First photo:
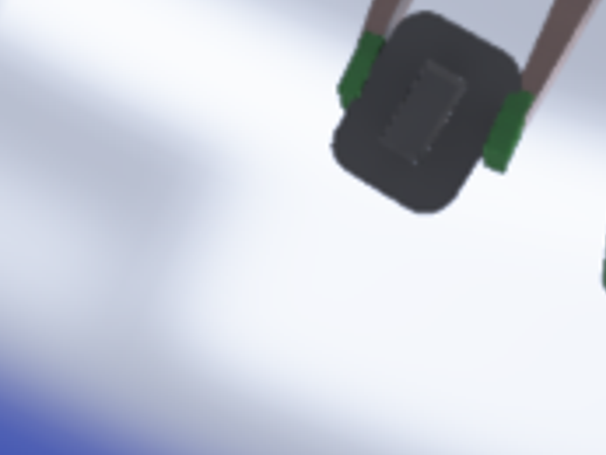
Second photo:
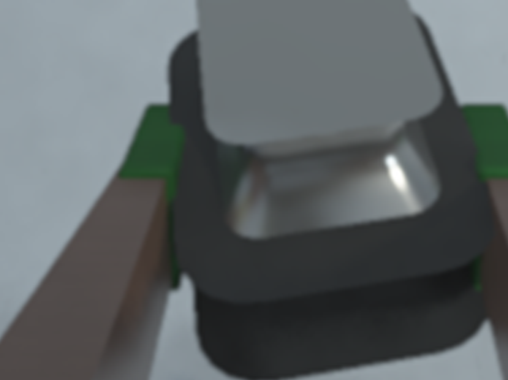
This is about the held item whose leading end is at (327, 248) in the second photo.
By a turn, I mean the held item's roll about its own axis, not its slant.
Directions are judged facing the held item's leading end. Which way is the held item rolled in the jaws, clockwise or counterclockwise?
clockwise

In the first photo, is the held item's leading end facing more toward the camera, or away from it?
toward

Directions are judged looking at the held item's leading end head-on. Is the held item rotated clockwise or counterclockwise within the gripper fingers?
clockwise
